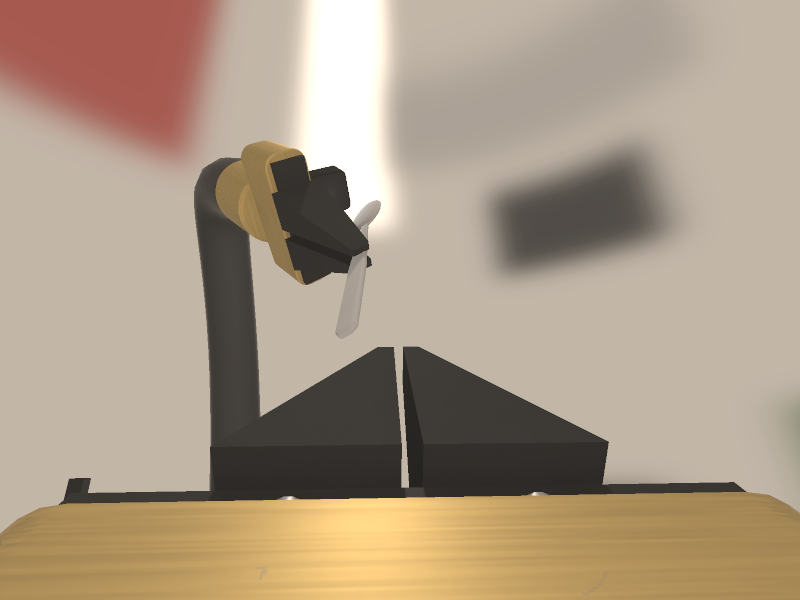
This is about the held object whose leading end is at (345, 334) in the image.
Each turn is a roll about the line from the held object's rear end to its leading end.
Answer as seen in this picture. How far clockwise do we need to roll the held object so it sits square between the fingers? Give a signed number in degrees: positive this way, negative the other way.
31
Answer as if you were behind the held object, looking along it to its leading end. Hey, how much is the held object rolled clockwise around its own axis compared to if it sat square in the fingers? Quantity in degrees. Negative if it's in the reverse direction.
31
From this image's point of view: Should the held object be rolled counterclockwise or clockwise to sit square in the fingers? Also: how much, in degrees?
clockwise, 31°
